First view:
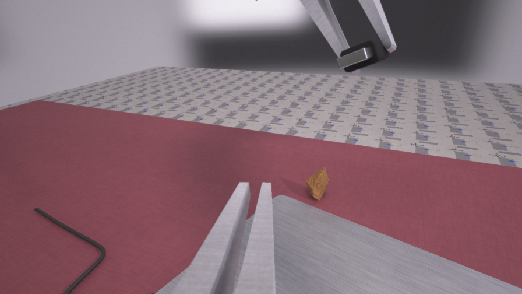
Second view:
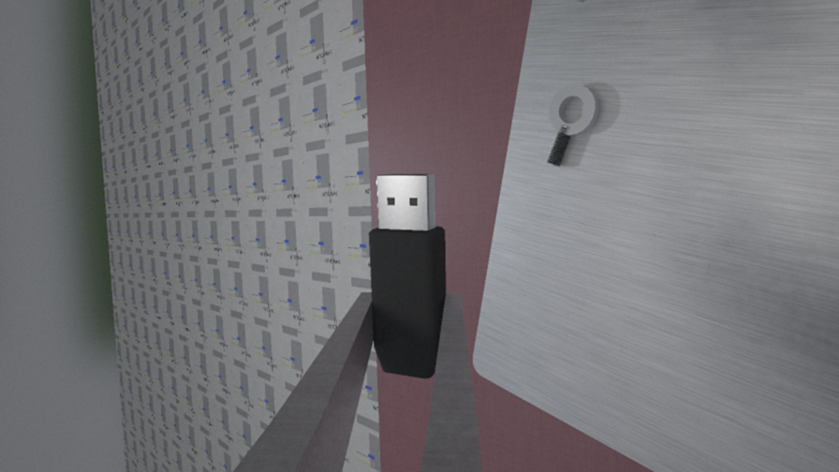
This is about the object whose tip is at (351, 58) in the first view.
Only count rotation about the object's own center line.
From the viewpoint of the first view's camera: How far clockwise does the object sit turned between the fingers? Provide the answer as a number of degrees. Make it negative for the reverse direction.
14.1

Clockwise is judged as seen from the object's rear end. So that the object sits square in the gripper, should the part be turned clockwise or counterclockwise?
clockwise

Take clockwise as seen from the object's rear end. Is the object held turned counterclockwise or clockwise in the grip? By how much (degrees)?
counterclockwise, 14.1°

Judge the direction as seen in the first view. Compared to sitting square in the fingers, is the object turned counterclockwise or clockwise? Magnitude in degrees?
clockwise, 14.1°
